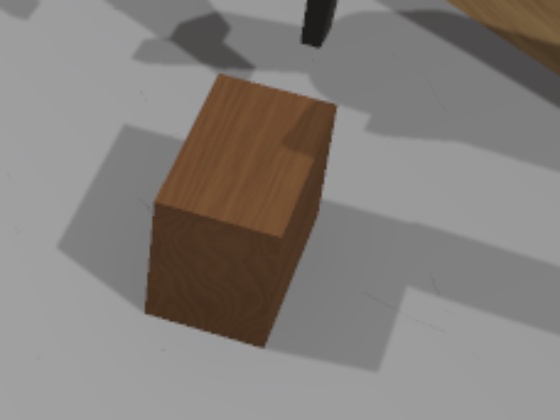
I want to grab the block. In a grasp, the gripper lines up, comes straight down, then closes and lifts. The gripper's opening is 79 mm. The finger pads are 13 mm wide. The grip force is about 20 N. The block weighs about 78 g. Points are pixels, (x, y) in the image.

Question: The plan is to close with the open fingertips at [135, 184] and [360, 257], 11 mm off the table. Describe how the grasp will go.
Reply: It's held firmly, and lifts cleanly.
